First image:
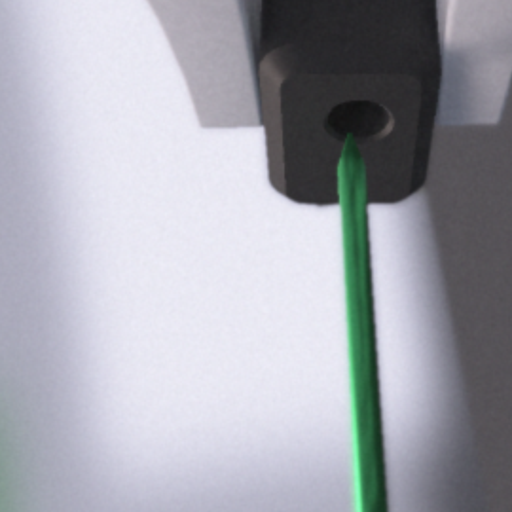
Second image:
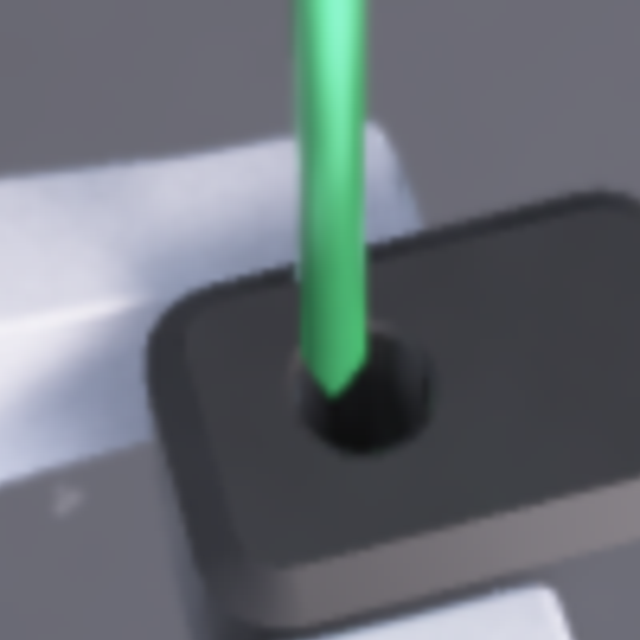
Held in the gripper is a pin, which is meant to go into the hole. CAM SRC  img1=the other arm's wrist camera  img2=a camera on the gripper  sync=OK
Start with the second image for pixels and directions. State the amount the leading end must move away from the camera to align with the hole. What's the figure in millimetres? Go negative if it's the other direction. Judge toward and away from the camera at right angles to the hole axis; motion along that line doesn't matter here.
1
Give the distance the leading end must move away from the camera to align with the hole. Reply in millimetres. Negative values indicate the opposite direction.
1
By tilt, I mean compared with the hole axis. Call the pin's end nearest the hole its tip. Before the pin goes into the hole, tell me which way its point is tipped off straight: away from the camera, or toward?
Toward
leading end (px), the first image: (349, 134)
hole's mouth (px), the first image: (358, 122)
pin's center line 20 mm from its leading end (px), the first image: (363, 356)
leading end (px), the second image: (332, 390)
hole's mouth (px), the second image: (361, 387)
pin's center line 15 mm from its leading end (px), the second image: (330, 196)
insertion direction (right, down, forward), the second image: [0.01, 0.44, 0.90]
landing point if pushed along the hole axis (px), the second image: (333, 414)
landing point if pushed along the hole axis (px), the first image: (349, 112)
